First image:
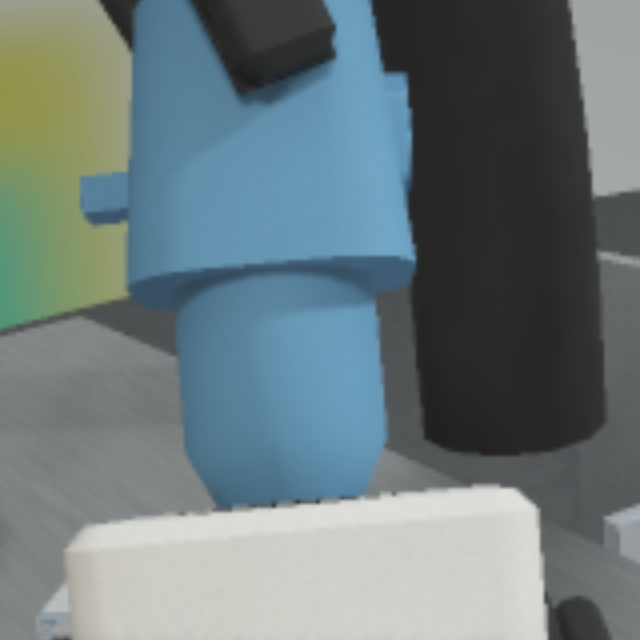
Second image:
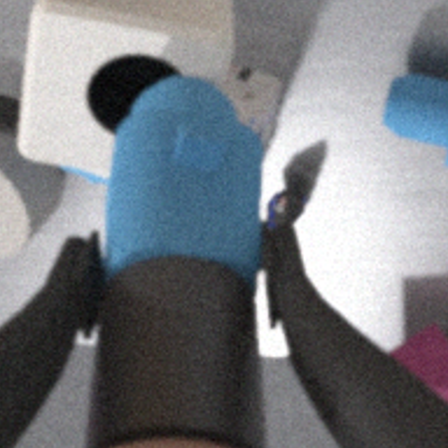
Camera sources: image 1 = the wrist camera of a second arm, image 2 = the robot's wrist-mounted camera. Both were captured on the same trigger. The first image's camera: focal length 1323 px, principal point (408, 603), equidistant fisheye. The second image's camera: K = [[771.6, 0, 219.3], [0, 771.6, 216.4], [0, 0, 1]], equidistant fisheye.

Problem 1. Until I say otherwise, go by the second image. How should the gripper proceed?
Shift the held part 9.5 mm left and 0.8 mm toward the camera. Then push it straight in.
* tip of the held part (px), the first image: (291, 501)
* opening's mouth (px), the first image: (286, 504)
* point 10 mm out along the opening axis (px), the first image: (277, 402)
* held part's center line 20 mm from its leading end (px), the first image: (275, 311)
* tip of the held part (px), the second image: (185, 107)
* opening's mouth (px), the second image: (138, 99)
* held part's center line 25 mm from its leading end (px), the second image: (182, 188)
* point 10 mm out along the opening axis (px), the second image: (134, 128)
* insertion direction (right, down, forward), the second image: [-0.01, -0.67, 0.74]
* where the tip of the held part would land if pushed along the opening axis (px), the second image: (185, 106)
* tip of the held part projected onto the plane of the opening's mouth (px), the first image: (291, 503)
